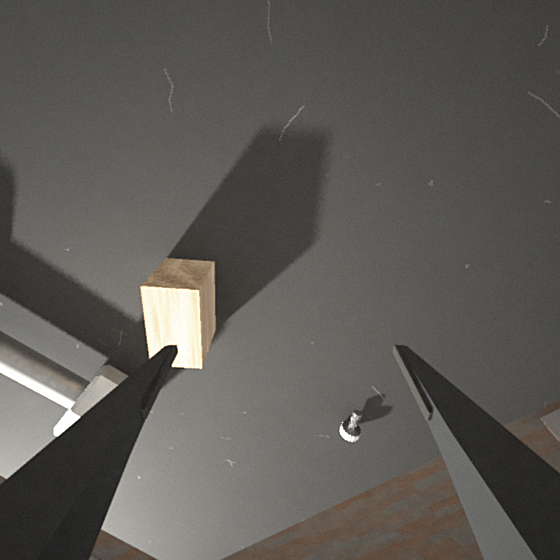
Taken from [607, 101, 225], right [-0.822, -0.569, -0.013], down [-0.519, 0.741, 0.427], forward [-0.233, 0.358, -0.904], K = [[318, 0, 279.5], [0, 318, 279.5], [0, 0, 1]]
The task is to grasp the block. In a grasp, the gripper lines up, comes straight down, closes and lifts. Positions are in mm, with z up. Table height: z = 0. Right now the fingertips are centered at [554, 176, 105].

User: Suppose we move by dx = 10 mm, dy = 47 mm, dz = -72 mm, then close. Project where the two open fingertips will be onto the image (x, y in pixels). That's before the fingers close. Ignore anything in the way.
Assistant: [166, 323] and [305, 323]

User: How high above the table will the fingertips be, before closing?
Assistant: 33 mm

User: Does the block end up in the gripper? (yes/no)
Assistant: no

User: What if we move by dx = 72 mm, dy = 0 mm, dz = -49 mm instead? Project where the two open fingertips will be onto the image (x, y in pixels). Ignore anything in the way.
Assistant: [89, 232] and [269, 231]

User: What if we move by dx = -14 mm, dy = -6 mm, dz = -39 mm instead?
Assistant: [223, 310] and [396, 310]

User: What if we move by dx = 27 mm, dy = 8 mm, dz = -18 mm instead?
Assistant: [134, 312] and [331, 312]

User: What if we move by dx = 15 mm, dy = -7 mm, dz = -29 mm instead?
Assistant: [176, 292] and [364, 291]
